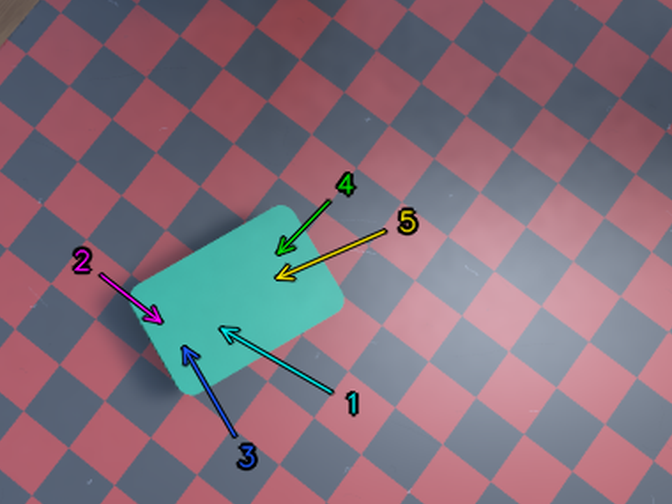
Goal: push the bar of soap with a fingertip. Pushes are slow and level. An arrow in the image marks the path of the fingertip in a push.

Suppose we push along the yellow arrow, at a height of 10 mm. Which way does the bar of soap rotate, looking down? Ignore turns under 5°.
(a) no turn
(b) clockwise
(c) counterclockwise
a
